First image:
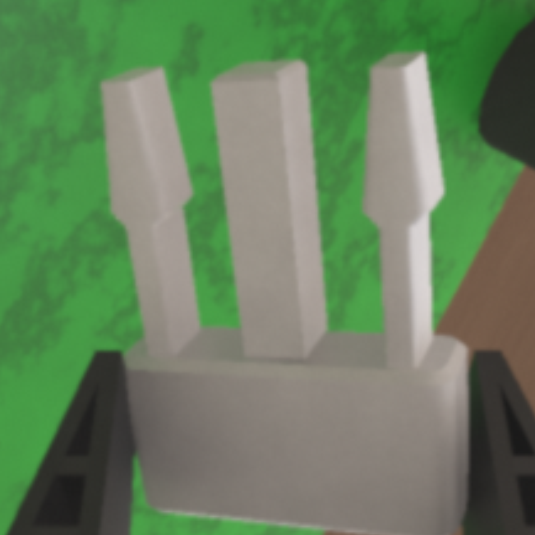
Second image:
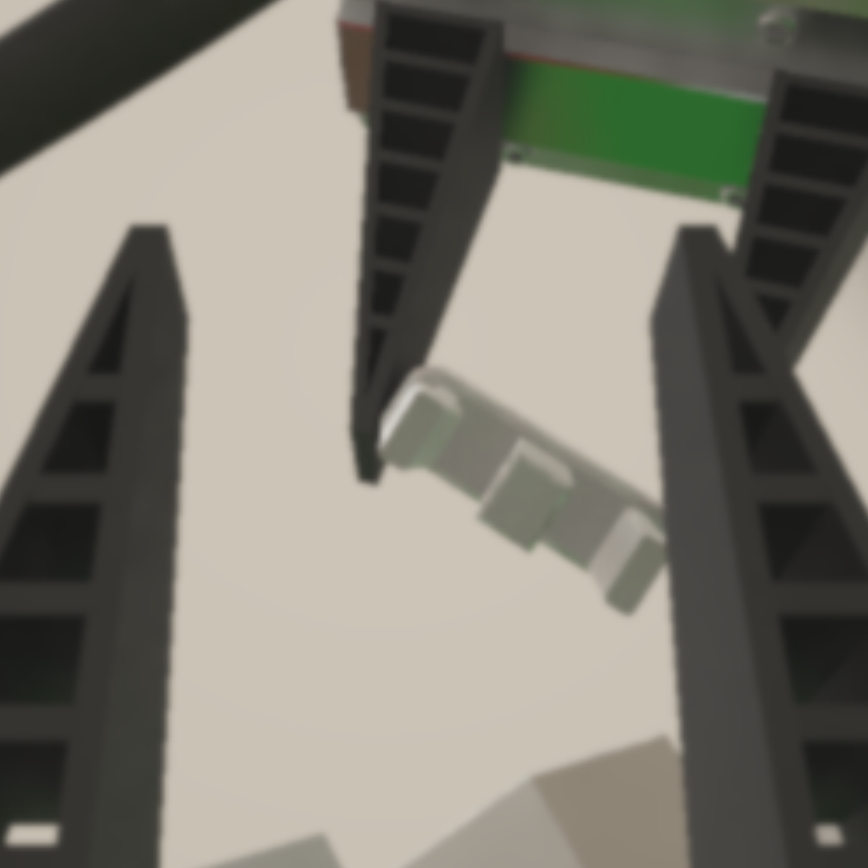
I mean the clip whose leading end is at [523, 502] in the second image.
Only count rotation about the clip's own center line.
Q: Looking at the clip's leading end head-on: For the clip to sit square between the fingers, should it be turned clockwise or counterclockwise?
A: Counterclockwise
